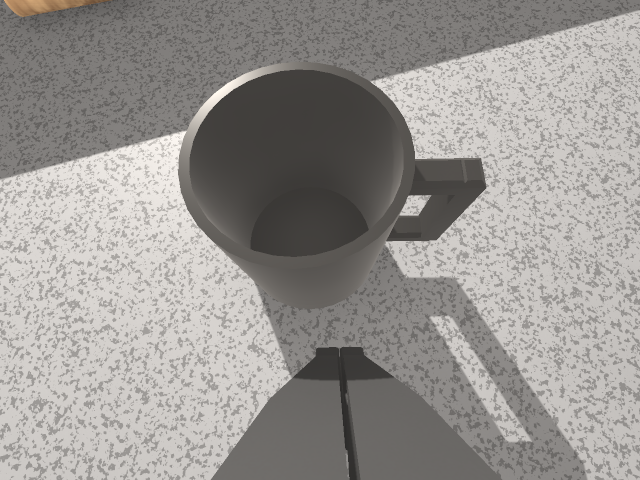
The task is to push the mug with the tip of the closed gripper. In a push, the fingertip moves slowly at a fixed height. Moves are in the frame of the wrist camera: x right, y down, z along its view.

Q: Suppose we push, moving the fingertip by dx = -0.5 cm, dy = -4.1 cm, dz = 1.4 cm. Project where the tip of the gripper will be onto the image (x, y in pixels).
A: (327, 261)

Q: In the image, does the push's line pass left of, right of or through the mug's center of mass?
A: Through it

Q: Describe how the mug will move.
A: It slides along with almost no turn.

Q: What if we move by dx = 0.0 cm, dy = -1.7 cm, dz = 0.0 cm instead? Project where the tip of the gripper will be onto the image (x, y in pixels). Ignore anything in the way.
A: (339, 322)
